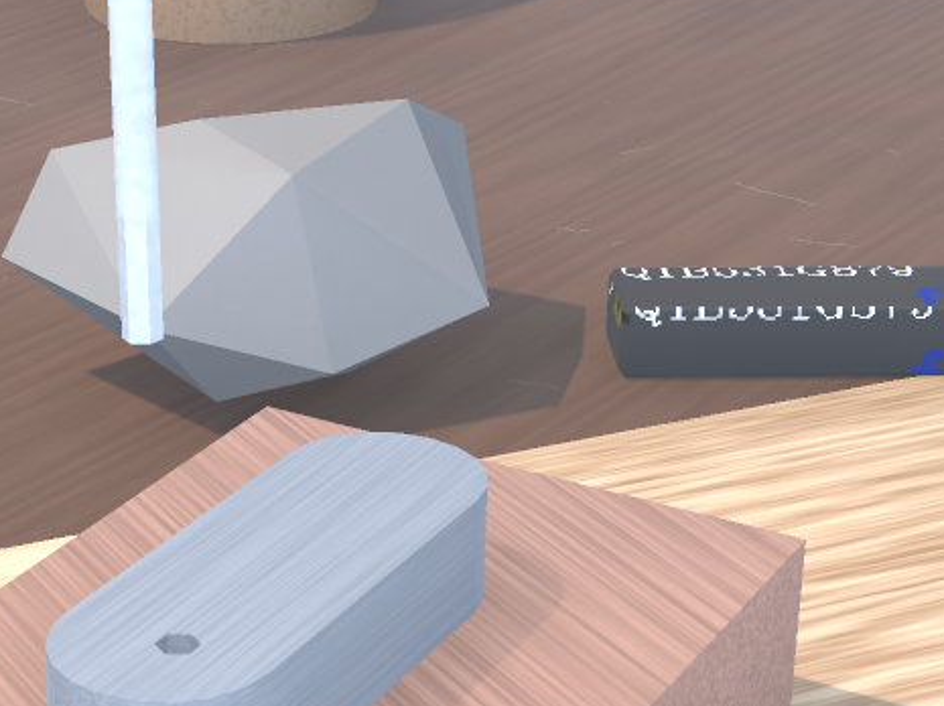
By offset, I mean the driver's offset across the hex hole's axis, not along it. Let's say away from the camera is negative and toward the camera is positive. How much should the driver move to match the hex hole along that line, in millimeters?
-2 mm

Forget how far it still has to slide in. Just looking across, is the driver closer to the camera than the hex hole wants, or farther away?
closer

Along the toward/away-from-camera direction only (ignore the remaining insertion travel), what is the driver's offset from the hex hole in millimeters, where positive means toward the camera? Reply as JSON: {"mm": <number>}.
{"mm": 2}

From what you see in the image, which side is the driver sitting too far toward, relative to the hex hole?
The left

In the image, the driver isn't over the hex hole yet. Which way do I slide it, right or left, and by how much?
Right, 2 mm

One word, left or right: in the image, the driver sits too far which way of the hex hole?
left

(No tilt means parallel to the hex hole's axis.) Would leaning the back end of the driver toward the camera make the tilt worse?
No

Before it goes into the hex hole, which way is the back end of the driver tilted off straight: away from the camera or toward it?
The back end is tilted 6° away from the camera.

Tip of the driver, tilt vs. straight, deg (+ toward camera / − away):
6°
